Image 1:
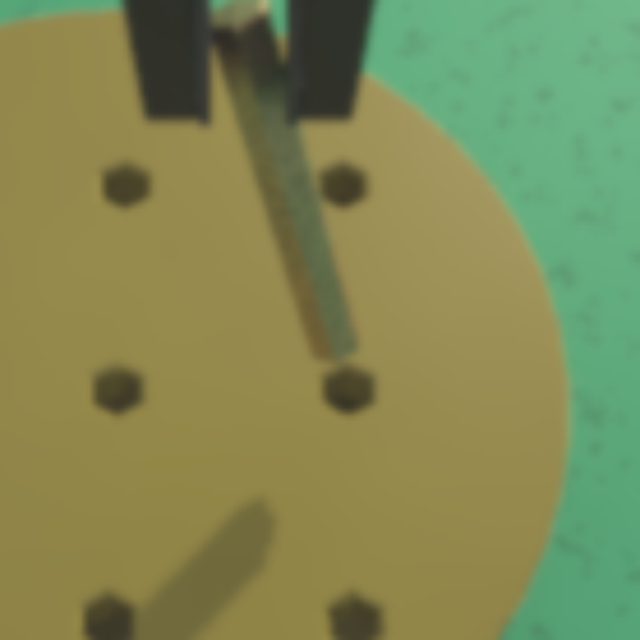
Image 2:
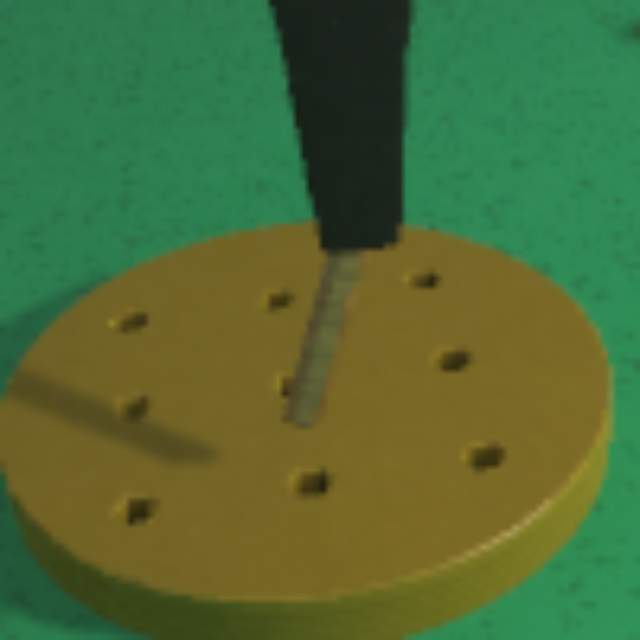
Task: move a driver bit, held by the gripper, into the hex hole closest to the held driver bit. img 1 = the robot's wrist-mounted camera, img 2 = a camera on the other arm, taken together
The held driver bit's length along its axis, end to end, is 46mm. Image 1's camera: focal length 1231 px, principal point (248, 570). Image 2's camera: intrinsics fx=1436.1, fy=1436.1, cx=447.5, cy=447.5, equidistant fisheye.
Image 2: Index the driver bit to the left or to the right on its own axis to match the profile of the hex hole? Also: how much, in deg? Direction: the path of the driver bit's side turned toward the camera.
0°
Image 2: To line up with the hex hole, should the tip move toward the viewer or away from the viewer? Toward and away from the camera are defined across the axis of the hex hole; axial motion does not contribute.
Toward
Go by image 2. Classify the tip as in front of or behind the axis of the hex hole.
Behind
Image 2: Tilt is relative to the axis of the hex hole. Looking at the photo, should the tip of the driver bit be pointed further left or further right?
It should be pointed further right.
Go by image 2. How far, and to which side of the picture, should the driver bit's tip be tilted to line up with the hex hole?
21° to the right
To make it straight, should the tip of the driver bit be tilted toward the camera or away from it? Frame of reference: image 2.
The tip should be tilted 18° away from the camera.
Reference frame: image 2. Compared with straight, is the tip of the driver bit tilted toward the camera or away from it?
The tip is tilted 18° toward the camera.
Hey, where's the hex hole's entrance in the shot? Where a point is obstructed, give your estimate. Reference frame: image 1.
(348, 390)
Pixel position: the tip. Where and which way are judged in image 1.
(336, 348)
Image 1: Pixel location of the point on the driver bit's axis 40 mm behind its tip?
(253, 68)
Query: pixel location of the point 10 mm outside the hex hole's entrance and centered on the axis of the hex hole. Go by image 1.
(353, 356)
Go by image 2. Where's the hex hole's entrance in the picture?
(310, 482)
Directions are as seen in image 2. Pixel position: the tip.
(300, 423)
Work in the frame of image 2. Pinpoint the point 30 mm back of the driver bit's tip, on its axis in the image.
(342, 273)
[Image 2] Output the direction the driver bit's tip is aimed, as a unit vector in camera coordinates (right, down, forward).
[-0.28, 0.91, 0.30]
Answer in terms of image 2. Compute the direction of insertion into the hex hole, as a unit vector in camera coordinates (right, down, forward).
[0.04, 0.77, 0.64]
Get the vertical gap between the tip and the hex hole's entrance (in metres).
0.013 m
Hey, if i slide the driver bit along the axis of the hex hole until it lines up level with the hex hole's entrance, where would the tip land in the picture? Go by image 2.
(307, 474)
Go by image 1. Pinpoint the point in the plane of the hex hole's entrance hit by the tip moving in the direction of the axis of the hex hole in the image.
(330, 391)
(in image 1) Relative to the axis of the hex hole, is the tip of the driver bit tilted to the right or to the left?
Right
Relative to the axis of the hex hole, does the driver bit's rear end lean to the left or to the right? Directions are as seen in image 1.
Left
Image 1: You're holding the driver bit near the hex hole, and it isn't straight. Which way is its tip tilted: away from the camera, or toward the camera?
toward
